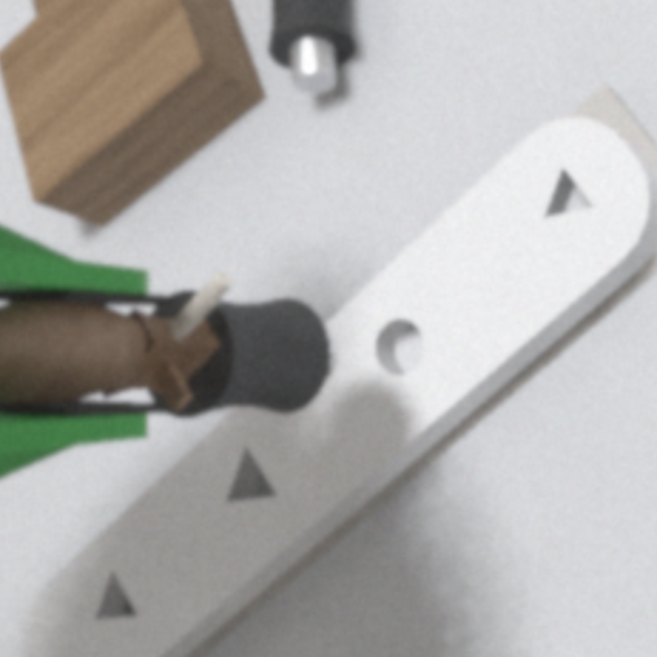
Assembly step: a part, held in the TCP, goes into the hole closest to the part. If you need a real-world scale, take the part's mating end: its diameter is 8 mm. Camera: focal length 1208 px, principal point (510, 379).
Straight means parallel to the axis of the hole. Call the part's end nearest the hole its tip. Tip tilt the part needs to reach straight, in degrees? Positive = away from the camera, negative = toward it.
+6°
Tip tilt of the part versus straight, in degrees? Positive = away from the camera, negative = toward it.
-6°
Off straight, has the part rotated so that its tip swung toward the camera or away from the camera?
Toward the camera
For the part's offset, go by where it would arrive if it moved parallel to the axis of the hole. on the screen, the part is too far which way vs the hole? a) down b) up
a
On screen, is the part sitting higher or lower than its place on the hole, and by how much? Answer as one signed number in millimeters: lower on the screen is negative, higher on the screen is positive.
-3 mm
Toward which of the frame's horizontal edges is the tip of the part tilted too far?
Toward the top edge
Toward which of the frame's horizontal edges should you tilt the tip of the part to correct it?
Toward the bottom edge
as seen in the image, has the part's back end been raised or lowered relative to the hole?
it's been lowered.
